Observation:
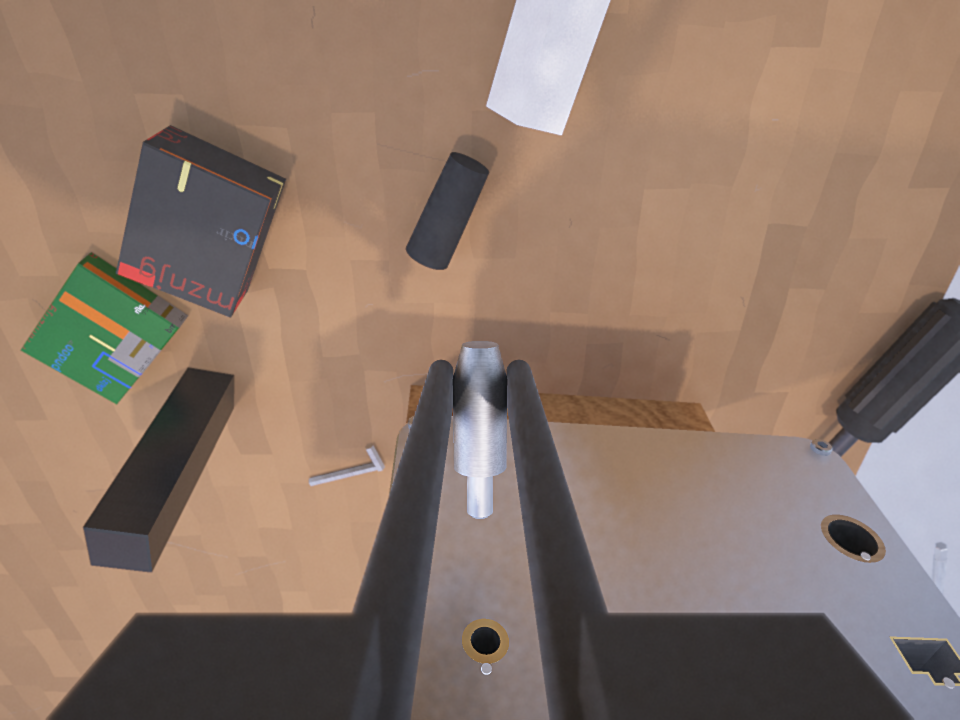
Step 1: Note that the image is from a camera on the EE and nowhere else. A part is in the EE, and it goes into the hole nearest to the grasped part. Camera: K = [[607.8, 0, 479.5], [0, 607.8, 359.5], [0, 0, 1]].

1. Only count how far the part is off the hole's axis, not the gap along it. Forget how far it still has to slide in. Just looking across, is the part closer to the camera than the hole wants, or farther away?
farther away
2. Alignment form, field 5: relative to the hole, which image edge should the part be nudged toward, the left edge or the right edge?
Right edge
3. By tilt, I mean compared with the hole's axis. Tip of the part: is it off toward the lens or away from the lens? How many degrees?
Toward the lens, 19°
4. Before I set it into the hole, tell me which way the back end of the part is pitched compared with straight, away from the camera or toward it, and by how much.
Away from the camera by 19°
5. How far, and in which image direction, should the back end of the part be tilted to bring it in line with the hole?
8° to the right
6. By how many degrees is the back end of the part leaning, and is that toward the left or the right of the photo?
8°, toward the left.
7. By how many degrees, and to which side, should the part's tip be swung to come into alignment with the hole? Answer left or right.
8 degrees, left
